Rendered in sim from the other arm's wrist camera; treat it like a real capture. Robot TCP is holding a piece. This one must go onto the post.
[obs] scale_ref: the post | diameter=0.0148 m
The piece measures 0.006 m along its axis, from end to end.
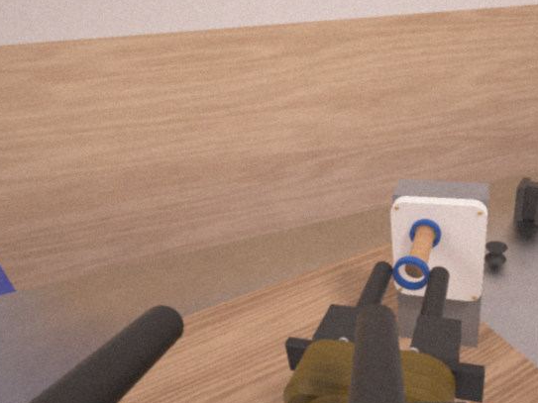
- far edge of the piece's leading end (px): (408, 284)
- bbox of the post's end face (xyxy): [404, 261, 425, 278]
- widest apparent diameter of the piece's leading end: 37 px
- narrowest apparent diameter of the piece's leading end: 29 px
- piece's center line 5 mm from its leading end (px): (410, 275)
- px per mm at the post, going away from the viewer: 1.1
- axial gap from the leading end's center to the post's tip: 3.4 mm
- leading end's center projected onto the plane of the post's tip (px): (412, 267)
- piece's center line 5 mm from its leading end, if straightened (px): (410, 275)
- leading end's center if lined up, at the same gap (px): (414, 272)
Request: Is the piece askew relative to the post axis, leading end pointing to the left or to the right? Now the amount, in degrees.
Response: right, 1°
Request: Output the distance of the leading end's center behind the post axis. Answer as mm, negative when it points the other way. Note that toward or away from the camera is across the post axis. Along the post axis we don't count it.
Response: -1.0
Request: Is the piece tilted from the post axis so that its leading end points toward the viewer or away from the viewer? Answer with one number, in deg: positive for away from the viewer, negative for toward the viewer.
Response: 0
